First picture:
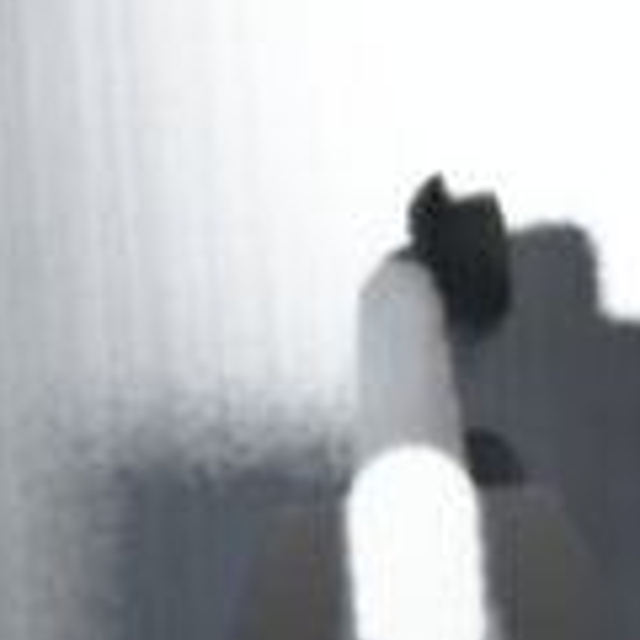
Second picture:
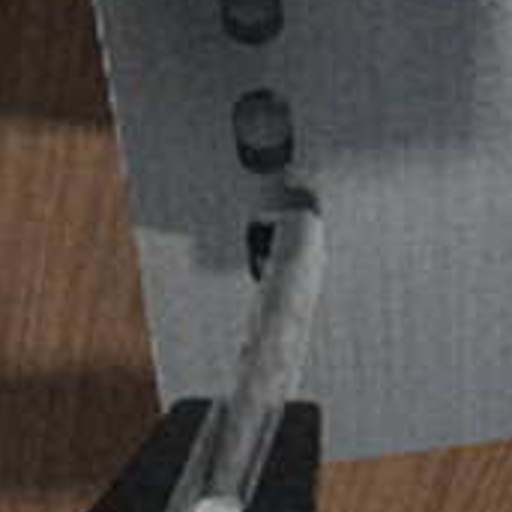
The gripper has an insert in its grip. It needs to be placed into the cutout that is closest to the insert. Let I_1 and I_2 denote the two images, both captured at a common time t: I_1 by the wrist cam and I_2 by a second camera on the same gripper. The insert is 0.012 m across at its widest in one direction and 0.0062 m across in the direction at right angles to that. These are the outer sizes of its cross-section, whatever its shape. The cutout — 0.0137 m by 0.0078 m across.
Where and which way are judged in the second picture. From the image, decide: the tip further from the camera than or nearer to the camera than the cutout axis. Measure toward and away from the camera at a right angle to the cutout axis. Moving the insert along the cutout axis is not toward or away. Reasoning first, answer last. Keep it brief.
The second picture: tip at (301, 244), cutout at (275, 250)
The first picture: tip at (400, 341), cutout at (458, 256)
Let g be the gap along the axis, d the offset away from the second picture's camera, and s the offset to the right in the second picture
s ≈ 3.8 mm
In the second picture it looks -0.6 mm out along the axis: 0.59 g + 0.8 d - 0.01 s = -0.6
In the first picture it looks 7.5 mm out along the axis: 0.28 g - 0.7 d + 0.66 s = 7.5
Solving: g = 5.7 mm, d = -4.9 mm
Answer: nearer
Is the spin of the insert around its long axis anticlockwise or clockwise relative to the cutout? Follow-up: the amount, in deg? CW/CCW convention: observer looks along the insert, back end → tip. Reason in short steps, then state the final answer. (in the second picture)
Across its tip, its midline runs from (279, 243) to (323, 244)
Matched to the cutout, that would run from (279, 243) to (323, 244)
So it's rolled about 0°
Answer: 0°
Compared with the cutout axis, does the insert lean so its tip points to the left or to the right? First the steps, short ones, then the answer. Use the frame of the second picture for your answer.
Tip at (301, 244)
30 mm back along its center line: (262, 398)
If it were straight, that would be at (318, 391)
The difference has a component of 57.0 px to the left
At about 8.54 px/mm, that's 57.0 / 8.54 = 6.7 mm
Its back end leans asin(6.7 / 30) = 13° that way, so its tip points to the right
Answer: right
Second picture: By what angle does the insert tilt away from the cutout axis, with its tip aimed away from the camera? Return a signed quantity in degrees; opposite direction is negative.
-1
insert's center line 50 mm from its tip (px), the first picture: (416, 566)
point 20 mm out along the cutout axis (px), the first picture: (405, 322)
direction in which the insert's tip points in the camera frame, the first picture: [-0.05, 0.03, 1.00]
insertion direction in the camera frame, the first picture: [0.17, -0.01, 0.99]
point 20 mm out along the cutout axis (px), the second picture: (282, 341)
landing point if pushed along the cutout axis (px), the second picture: (298, 220)
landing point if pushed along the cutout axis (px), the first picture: (415, 321)
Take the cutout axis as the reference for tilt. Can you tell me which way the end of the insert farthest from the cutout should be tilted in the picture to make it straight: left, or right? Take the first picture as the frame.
Left
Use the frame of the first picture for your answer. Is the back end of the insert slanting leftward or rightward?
It slants rightward.
